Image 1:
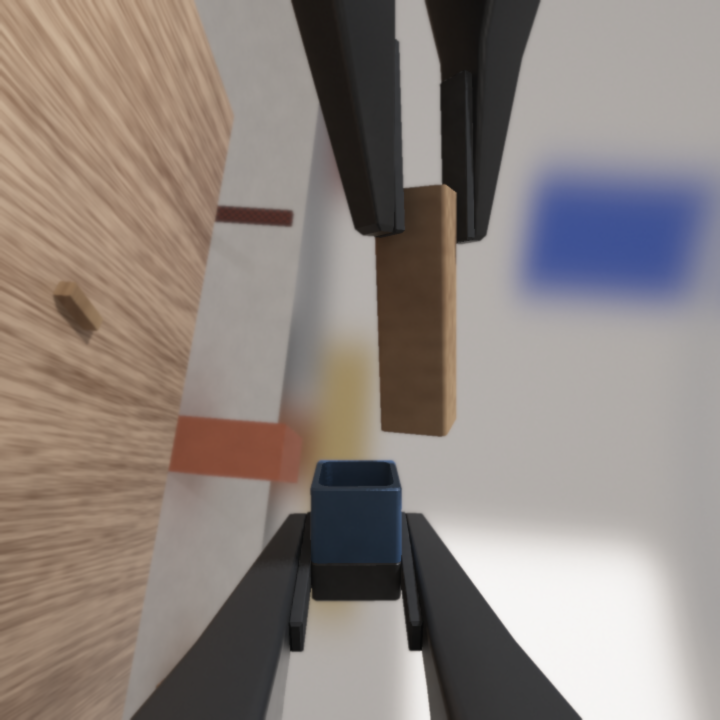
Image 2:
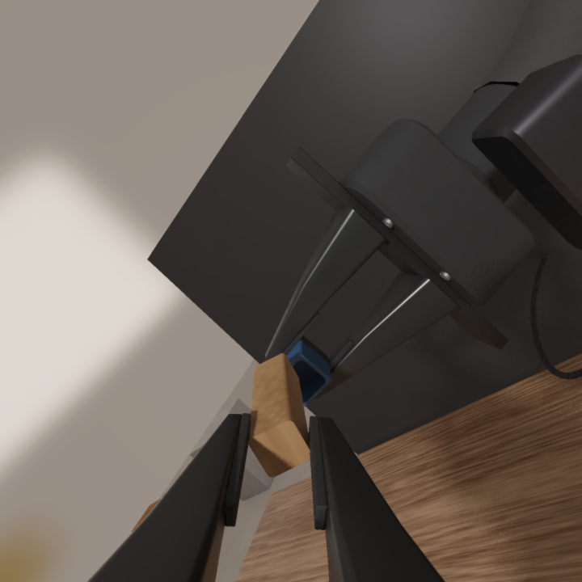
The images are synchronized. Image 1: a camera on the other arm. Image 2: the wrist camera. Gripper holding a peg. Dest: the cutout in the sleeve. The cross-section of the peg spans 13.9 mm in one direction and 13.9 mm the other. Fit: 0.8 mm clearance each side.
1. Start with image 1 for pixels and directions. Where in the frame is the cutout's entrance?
[356, 472]

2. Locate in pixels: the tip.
[419, 423]

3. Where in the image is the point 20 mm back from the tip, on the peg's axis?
[418, 331]

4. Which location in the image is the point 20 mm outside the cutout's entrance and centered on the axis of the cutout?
[356, 381]

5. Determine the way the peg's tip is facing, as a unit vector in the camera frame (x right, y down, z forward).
[0.04, 0.98, 0.19]

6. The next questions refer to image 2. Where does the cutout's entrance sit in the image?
[302, 381]

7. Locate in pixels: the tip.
[276, 374]

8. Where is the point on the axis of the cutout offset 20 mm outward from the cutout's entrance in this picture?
[302, 407]

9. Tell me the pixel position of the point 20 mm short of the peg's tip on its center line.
[278, 399]

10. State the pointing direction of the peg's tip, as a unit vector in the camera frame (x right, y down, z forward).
[-0.06, -0.23, 0.97]

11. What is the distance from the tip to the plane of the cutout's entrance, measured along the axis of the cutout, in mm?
11

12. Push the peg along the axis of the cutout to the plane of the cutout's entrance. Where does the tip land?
[278, 362]

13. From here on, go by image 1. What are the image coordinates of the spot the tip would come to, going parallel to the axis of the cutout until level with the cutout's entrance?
[419, 472]

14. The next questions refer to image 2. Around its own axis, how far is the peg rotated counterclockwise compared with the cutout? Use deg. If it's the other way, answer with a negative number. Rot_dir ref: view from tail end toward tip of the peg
-22

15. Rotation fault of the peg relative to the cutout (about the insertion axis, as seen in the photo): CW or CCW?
CW

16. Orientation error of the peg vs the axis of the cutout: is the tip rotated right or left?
Left

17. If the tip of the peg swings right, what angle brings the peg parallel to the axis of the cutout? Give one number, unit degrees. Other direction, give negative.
5

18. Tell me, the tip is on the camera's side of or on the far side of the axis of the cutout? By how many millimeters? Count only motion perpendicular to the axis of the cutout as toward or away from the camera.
9 mm to the camera's side

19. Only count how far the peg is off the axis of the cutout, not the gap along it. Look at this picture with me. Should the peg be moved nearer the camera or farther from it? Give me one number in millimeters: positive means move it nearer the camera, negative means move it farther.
-9 mm

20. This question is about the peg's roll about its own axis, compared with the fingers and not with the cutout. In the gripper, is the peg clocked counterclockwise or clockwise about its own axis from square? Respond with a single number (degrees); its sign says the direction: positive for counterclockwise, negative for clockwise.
30

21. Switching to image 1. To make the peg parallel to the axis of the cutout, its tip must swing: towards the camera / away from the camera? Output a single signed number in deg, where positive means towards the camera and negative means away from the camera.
5

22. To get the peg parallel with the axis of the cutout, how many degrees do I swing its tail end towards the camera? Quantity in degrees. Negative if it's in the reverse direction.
-5
